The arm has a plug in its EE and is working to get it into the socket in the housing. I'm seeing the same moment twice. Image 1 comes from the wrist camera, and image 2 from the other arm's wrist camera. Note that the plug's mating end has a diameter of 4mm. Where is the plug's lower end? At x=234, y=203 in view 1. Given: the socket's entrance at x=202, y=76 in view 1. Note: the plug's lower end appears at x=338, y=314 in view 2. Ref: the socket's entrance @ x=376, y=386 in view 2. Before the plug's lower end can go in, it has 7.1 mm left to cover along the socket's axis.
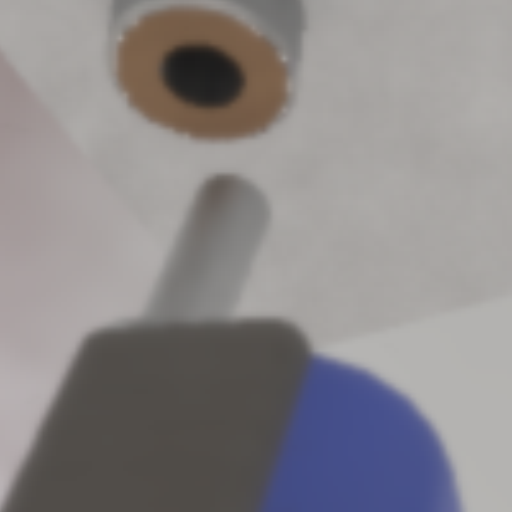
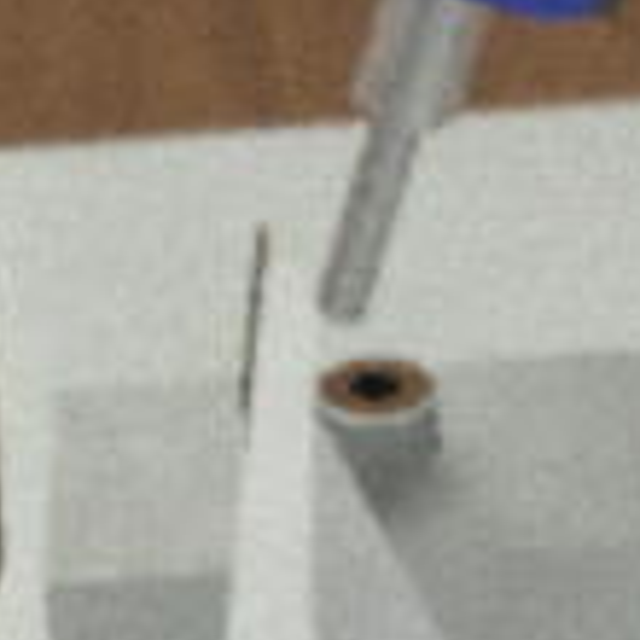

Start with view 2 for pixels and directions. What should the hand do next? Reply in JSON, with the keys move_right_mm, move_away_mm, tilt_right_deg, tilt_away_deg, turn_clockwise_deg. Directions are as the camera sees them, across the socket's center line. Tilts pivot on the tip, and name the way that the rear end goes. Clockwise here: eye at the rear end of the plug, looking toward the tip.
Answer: {"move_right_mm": 2.7, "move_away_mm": 1.0, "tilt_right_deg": -17, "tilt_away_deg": 0, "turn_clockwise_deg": 0}
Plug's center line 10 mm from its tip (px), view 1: x=194, y=299
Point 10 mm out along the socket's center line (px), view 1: x=188, y=211
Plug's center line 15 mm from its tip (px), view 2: x=391, y=142
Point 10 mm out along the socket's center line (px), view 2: x=372, y=273
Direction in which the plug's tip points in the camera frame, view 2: [-0.27, 0.82, 0.50]
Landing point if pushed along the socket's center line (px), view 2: x=341, y=394
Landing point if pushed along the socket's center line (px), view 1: x=243, y=109
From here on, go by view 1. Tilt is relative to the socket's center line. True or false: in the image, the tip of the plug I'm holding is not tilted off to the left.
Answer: True
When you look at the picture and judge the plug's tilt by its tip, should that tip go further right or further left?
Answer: The tip should go further left.
